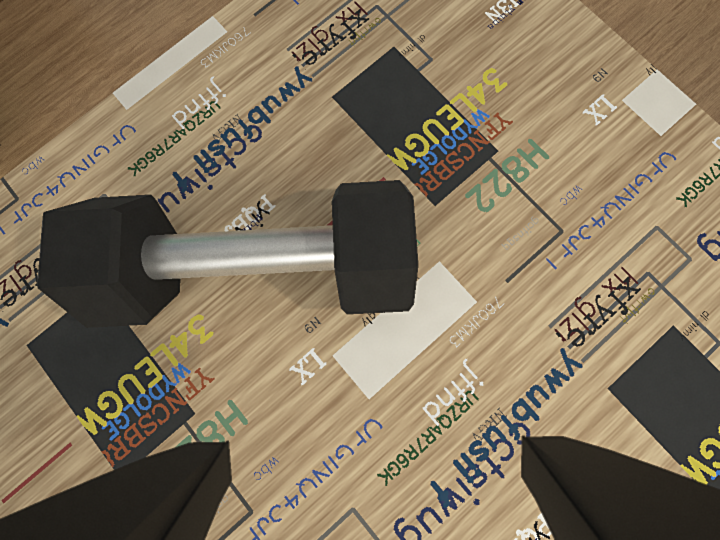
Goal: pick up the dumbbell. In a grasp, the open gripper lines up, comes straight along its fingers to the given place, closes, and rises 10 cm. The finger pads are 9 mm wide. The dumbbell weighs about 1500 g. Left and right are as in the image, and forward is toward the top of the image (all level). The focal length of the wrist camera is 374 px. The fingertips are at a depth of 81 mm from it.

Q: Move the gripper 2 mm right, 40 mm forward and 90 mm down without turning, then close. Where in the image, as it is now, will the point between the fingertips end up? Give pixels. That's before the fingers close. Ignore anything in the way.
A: [376, 301]

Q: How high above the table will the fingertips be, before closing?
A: 52 mm

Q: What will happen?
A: The fingers miss it, and close on air.
